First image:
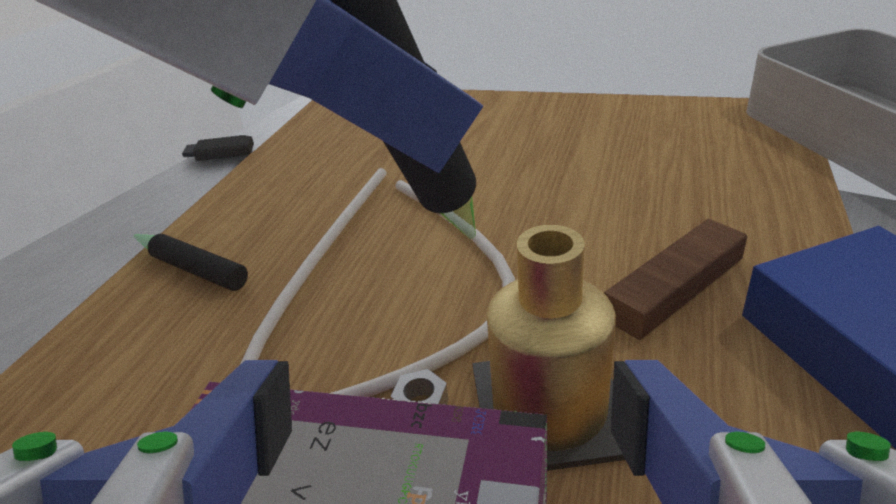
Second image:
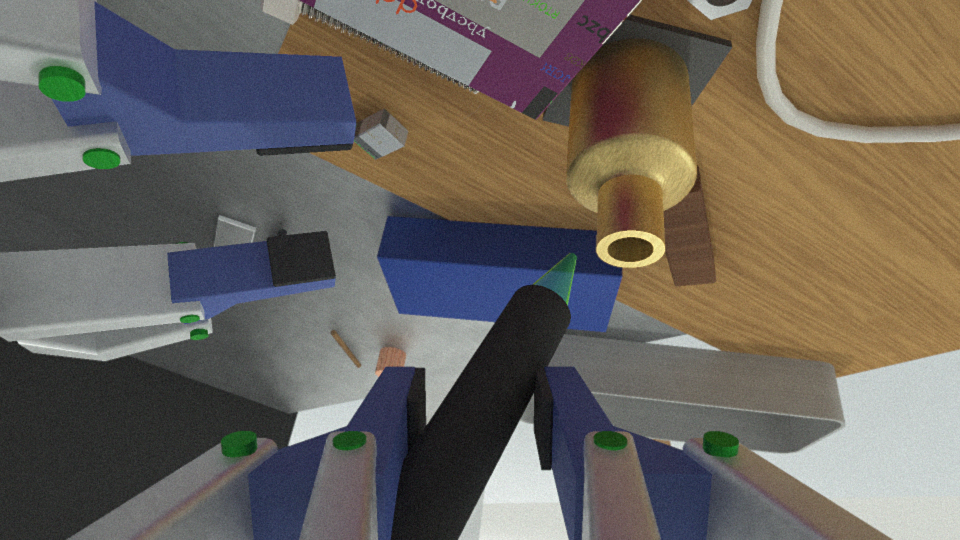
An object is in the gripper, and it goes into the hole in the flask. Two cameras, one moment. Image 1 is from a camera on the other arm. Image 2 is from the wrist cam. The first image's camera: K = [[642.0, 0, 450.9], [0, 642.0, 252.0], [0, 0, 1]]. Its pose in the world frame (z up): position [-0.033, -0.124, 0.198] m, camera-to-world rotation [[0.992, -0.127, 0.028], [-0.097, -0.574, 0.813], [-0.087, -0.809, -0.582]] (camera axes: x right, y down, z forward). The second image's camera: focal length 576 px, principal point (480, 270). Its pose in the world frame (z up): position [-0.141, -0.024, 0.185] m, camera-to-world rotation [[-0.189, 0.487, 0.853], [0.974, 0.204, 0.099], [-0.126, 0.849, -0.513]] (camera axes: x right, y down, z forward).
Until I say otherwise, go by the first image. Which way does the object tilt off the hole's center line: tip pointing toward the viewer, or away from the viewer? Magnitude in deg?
24.8° away
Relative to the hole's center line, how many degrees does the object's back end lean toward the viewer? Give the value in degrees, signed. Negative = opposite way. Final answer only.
+24.8
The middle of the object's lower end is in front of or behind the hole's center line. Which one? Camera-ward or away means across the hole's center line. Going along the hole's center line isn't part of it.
In front
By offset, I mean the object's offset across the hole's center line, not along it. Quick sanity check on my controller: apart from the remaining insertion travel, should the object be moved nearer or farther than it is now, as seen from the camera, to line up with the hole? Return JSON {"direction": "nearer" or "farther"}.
{"direction": "farther"}
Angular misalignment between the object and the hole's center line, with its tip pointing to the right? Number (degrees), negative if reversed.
+10.7
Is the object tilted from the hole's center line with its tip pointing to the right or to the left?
Right
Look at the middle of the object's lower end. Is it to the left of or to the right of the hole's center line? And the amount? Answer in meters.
0.022 m left
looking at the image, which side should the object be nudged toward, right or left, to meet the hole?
right
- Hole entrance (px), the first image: (550, 243)
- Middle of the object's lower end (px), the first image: (471, 235)
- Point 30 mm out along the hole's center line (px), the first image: (550, 158)
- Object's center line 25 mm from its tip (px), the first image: (443, 180)
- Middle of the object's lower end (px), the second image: (572, 256)
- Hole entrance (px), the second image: (630, 249)
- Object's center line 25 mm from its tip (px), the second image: (536, 317)
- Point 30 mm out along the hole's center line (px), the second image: (631, 335)
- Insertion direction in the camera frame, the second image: [0.13, -0.85, 0.51]
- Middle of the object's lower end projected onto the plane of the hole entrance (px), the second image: (576, 179)
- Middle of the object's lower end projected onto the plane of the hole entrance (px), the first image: (478, 309)
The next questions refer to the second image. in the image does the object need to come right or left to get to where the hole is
right
